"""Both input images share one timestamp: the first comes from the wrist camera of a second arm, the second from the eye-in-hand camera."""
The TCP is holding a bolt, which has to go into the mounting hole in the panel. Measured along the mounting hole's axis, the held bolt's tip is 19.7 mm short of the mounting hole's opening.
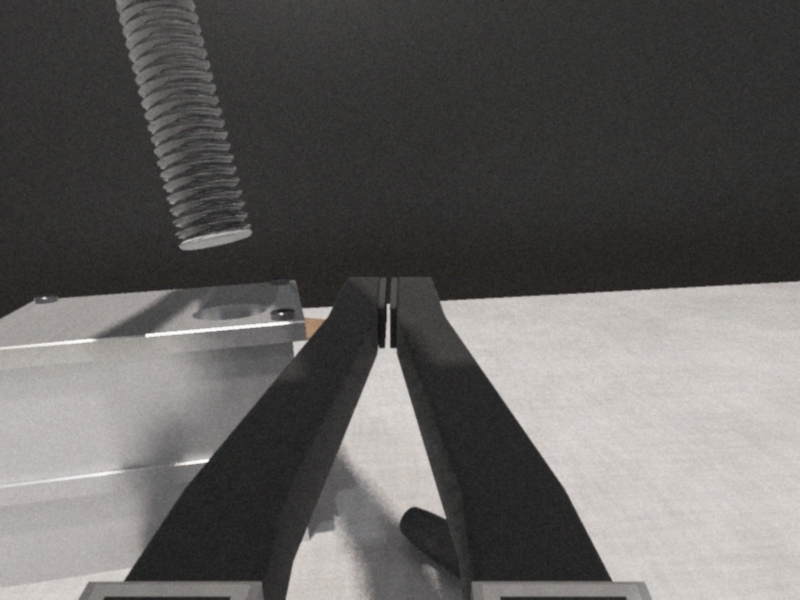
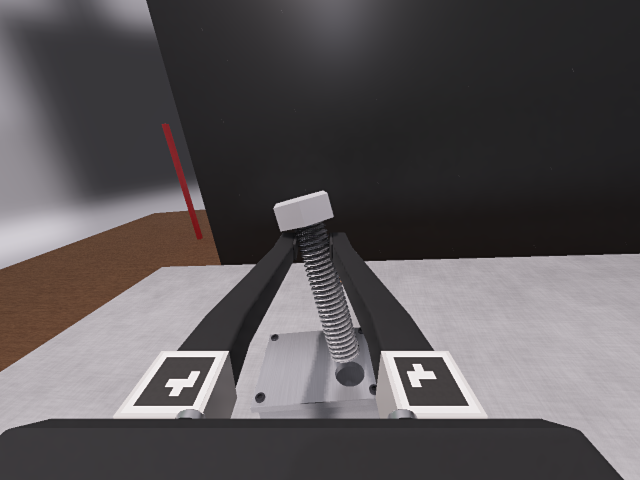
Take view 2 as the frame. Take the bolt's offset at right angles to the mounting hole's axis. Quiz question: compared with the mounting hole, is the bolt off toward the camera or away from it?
Toward it

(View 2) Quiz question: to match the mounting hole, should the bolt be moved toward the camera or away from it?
Away from it

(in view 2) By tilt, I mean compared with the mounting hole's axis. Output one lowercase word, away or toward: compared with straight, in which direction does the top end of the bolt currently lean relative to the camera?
away

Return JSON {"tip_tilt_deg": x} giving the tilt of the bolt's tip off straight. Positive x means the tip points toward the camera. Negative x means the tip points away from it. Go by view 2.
{"tip_tilt_deg": 11}

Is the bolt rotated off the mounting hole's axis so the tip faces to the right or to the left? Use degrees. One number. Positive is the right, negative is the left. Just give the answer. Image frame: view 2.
+10

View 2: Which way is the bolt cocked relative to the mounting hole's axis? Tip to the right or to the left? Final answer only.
right

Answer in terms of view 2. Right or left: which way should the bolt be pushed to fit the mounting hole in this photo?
It should be pushed to the right.

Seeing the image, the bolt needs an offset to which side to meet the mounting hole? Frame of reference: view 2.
The right

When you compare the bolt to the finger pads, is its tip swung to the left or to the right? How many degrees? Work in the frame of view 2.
right, 15°
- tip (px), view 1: (217,242)
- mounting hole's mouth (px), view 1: (230,311)
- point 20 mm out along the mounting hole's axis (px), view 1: (223,240)
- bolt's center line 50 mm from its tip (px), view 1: (169,59)
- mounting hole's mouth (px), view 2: (349,373)
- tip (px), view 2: (345,353)
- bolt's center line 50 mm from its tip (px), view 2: (325,283)
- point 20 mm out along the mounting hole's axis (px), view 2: (347,351)
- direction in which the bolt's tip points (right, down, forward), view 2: [0.27, 0.95, 0.17]
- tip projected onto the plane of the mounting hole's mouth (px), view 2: (347,375)
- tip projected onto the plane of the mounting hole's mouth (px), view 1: (224,313)

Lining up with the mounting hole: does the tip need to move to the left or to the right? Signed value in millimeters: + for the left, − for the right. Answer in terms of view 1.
-2

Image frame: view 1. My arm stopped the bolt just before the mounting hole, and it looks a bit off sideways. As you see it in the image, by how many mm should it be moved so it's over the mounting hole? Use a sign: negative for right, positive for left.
-2 mm

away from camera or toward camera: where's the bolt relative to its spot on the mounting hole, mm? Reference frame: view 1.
toward camera, 1 mm

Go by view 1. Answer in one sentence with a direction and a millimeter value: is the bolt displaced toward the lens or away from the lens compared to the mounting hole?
It is displaced 1 mm toward the lens.

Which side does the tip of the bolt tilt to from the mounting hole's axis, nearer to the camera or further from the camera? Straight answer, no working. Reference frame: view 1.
nearer

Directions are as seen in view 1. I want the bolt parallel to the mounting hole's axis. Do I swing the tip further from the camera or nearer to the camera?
further
